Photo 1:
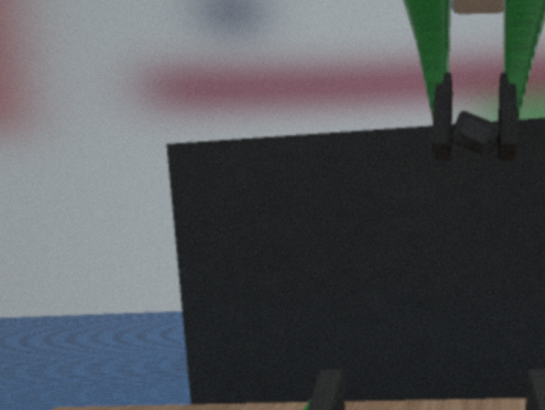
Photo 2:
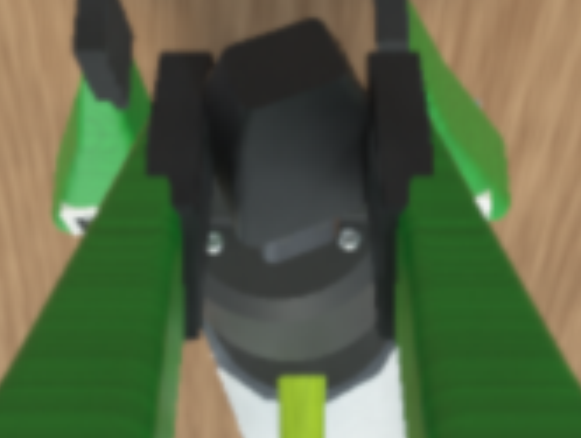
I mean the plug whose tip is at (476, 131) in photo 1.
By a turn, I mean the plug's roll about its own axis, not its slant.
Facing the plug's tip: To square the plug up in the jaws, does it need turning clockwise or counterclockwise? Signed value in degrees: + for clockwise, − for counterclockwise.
-21.4

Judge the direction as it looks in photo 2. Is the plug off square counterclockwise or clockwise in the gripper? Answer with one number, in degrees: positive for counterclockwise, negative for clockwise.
21.4

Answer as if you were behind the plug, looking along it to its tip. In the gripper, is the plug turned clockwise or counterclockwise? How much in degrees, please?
21.4 degrees counterclockwise
